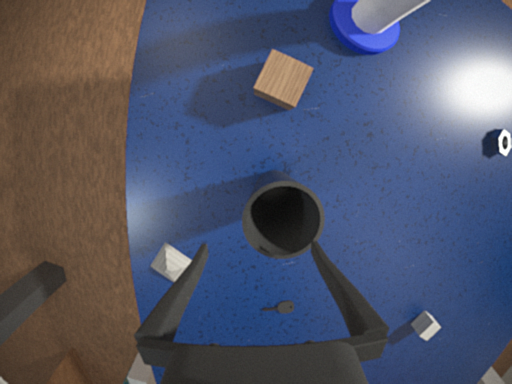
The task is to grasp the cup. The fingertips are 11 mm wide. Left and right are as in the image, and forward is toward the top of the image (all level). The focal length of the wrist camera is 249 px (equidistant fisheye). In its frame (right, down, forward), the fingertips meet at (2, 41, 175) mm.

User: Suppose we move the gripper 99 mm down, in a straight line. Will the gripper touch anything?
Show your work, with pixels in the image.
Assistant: Path of the gripper's tip: (259, 249) to (258, 207)
Height above the table: 126 mm to 27 mm
After 16 mm, a finger hits the cup at (310, 244).
Answer: Yes

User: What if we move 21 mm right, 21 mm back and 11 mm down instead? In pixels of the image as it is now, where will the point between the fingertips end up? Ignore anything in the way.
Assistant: (285, 265)

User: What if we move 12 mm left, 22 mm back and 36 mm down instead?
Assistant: (245, 253)
